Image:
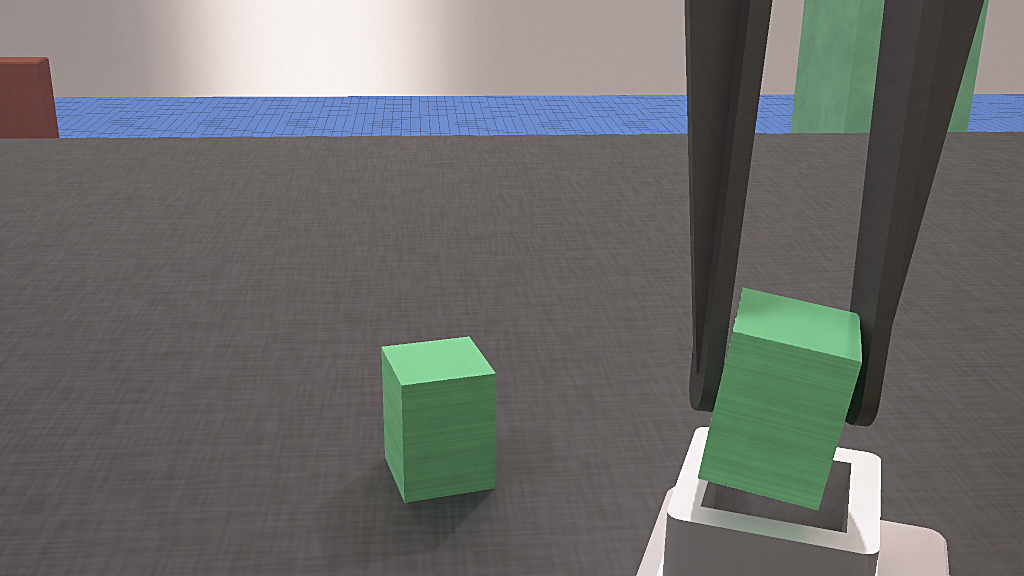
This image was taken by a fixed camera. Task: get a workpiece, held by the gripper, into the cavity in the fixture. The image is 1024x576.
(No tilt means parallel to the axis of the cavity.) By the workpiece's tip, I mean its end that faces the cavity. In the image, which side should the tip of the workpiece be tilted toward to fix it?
Right
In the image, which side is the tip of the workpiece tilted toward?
Left
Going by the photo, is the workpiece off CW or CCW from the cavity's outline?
It's off 2.6° CCW.
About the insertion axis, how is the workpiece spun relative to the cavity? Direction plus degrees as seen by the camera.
CCW 2.6°
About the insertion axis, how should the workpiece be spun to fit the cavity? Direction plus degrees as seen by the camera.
CW 2.6°
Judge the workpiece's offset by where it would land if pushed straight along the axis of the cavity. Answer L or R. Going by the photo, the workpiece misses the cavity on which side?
L
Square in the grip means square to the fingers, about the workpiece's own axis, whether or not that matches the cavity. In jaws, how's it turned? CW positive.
+16.7°
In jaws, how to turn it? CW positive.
-16.7°
